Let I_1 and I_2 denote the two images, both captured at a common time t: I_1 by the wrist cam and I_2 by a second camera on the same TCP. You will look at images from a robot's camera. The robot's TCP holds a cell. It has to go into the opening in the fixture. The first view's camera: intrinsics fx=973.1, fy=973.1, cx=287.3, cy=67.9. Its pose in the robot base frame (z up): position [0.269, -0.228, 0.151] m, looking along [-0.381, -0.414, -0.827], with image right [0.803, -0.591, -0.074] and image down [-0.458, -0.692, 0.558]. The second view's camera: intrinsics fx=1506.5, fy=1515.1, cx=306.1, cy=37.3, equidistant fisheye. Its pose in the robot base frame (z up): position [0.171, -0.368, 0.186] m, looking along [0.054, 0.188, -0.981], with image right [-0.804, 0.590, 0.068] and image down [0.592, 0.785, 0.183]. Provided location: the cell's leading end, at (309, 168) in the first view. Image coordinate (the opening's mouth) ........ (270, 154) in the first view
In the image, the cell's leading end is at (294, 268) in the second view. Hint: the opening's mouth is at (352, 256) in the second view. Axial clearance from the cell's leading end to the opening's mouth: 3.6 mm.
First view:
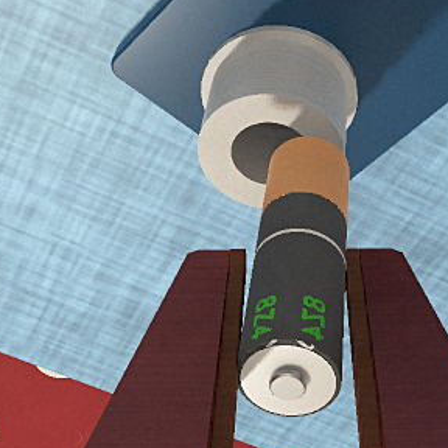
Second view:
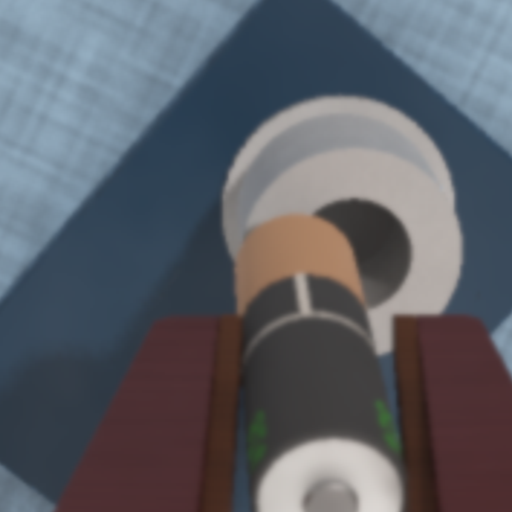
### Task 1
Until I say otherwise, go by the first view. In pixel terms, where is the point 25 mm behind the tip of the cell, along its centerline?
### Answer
(300, 259)
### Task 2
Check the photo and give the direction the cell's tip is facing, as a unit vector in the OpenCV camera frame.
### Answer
[0.08, -0.48, 0.88]
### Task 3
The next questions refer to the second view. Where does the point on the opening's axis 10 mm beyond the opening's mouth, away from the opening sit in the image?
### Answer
(360, 284)
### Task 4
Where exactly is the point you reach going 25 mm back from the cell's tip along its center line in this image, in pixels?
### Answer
(310, 368)
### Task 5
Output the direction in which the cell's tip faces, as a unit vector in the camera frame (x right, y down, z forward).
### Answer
[-0.07, -0.27, 0.96]
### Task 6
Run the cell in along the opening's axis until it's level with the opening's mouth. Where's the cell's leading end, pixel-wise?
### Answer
(293, 258)
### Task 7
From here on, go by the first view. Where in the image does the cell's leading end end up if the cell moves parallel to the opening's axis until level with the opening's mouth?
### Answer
(310, 156)
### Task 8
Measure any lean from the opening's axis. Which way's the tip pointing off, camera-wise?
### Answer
Away from the camera.
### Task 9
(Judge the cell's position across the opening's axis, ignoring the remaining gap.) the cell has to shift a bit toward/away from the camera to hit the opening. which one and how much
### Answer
away, 0.7 mm
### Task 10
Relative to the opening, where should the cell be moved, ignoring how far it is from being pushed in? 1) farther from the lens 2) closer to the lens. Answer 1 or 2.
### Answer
1
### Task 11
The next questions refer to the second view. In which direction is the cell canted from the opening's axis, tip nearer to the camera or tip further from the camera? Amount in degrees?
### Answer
5 degrees nearer
